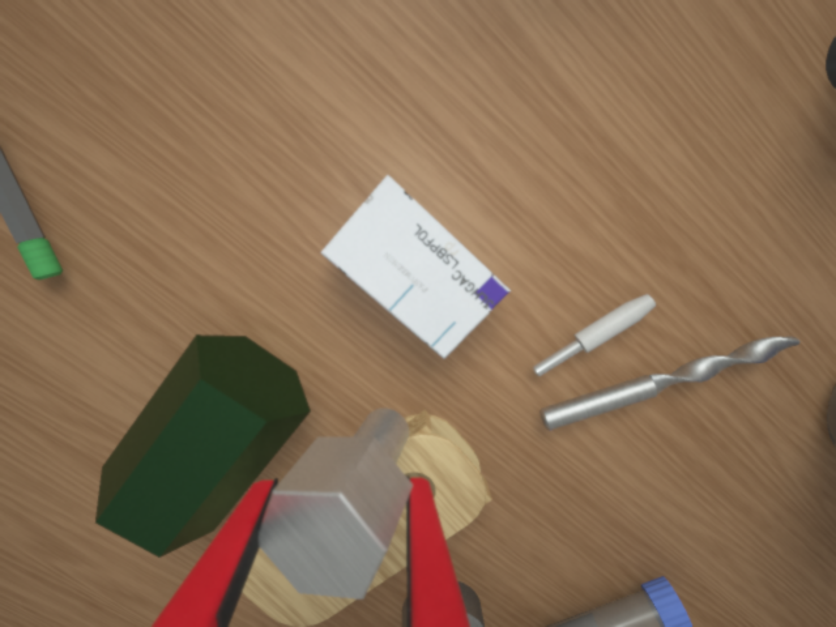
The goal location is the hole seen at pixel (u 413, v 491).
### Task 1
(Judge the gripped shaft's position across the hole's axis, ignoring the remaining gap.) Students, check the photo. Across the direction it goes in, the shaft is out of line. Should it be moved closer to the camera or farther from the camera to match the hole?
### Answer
Farther
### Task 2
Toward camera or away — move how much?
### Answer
26.3 mm away from the camera.
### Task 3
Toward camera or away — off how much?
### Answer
26.3 mm toward the camera.
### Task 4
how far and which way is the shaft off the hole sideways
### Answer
8.3 mm left
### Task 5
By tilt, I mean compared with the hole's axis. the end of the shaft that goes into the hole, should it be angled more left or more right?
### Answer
left
